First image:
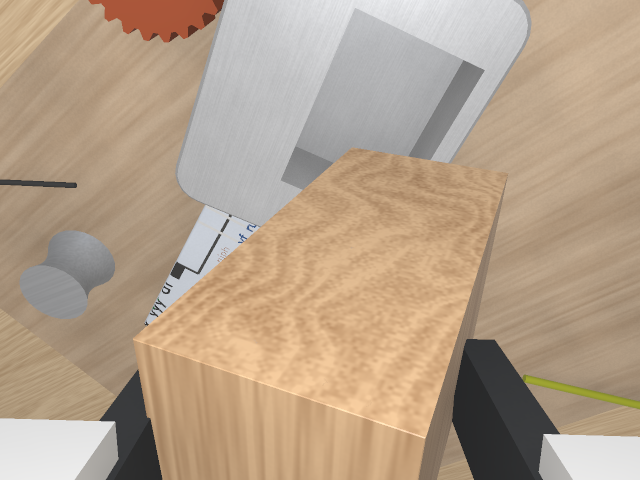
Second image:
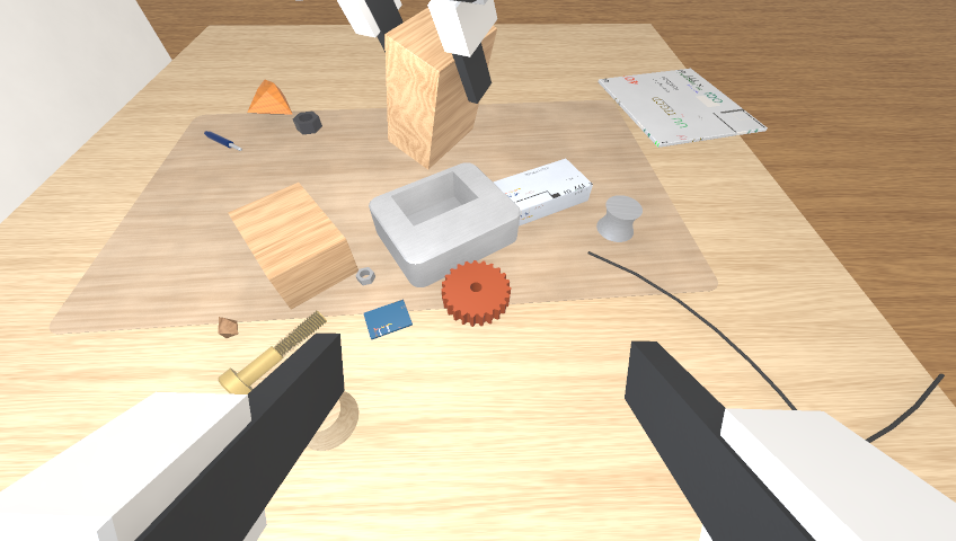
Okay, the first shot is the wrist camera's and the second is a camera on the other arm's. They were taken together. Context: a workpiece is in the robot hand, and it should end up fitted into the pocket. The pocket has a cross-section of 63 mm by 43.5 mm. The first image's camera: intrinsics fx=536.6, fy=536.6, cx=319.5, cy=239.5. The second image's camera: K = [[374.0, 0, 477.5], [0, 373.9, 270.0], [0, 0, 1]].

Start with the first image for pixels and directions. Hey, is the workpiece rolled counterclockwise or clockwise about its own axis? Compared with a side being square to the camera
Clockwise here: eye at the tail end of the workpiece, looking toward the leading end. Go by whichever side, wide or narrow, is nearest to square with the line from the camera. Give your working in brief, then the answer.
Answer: Across its leading end, its midline runs from [346, 244] to [486, 277]
Square to the camera, that would run from [350, 227] to [478, 294]
So it's rolled about 17° counterclockwise
Answer: counterclockwise
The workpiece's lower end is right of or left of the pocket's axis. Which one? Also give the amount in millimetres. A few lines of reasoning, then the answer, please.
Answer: Leading end at [413, 260], pocket at [374, 129]
Gap along the axis ≈ 45.1 mm
Pushed straight in, it lands at [409, 184]
Its miss has a component of 34.7 px right
Scale that way ≈ 2.97 px/mm
Offset = 34.7 / 2.97 = 11.7 mm
Answer: right, 11.7 mm
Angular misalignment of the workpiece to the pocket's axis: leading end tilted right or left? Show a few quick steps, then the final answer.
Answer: Leading end at [413, 260]
50 mm back along its center line: [352, 375]
If it were straight, that would be at [421, 404]
The difference has a component of 69.0 px left
At about 4.97 px/mm, that's 69.0 / 4.97 = 13.9 mm
Its tail end leans asin(13.9 / 50) = 16° that way, so its leading end points right
Answer: right
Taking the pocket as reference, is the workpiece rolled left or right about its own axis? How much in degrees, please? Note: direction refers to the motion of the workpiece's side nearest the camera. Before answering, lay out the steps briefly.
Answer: Across its leading end, its midline runs from [346, 244] to [486, 277]
Matched to the pocket, that would run from [352, 222] to [475, 299]
So it's rolled about 22° left
Answer: left, 22°
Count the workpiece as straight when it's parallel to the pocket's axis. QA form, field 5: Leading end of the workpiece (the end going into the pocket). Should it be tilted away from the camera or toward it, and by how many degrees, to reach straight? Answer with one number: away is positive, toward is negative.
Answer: -6°
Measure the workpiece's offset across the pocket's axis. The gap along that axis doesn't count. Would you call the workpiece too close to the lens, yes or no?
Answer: No
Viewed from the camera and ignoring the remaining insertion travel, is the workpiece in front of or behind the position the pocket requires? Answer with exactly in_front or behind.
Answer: behind
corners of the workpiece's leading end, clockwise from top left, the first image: [352, 147], [508, 172], [468, 362], [341, 326]
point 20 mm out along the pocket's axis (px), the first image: [372, 155]
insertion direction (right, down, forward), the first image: [0.11, -0.55, 0.83]
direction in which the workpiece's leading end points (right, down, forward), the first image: [0.39, -0.44, 0.81]
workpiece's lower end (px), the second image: [432, 134]
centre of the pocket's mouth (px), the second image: [434, 196]
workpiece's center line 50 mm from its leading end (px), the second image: [438, 82]
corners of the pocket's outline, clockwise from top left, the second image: [390, 195], [453, 171], [478, 197], [413, 226]
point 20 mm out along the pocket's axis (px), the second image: [432, 178]
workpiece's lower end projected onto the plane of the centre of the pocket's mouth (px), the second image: [436, 179]
